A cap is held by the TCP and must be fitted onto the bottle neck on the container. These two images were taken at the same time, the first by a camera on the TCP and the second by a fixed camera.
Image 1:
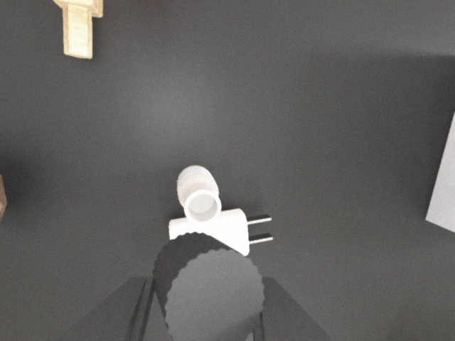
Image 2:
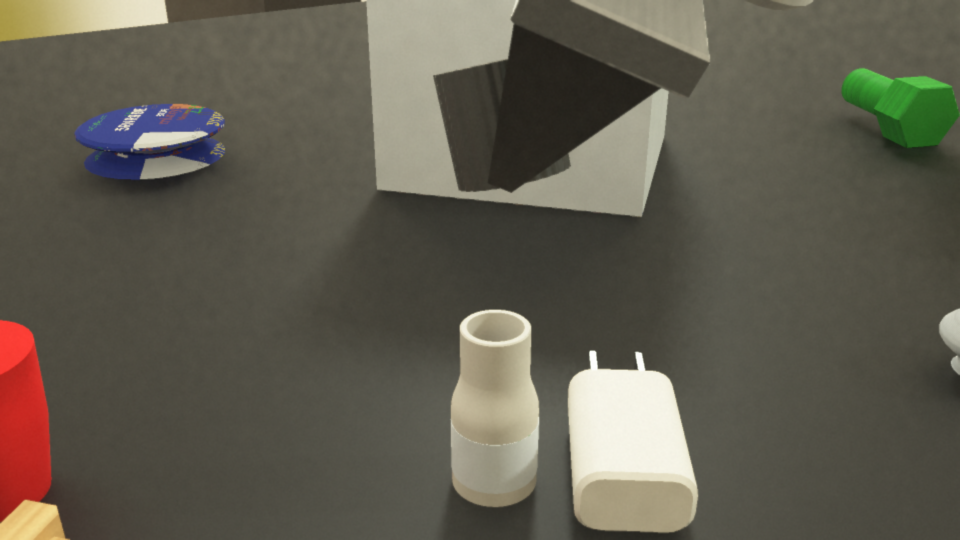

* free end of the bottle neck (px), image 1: [203, 208]
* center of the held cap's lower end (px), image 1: [192, 270]
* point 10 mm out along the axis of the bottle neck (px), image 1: [205, 216]
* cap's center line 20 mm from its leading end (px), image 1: [214, 297]
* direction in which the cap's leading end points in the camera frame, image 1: [-0.37, 0.05, 0.93]
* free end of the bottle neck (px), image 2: [495, 326]
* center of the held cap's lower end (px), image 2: [514, 177]
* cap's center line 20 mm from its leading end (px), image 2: [493, 75]
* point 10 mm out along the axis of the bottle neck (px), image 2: [495, 287]
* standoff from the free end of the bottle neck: 39 mm
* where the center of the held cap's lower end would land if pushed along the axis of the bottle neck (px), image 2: [511, 345]
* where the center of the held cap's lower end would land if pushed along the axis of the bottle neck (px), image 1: [185, 219]
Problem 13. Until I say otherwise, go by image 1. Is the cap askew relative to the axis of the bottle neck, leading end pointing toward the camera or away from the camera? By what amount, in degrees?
away, 12°
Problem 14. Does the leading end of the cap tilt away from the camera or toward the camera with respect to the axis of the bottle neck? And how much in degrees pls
away, 12°
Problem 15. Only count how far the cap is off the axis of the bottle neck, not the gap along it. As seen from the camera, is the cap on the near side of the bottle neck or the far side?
far
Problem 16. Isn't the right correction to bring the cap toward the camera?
Yes
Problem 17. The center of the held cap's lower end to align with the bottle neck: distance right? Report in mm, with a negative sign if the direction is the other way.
8
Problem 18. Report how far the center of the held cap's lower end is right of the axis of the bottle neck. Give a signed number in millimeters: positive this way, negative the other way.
-8
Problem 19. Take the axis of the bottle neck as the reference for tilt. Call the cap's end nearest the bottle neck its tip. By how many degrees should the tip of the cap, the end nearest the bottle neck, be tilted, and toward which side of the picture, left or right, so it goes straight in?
13° to the right
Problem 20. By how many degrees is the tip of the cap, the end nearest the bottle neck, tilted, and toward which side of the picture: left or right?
13° to the left
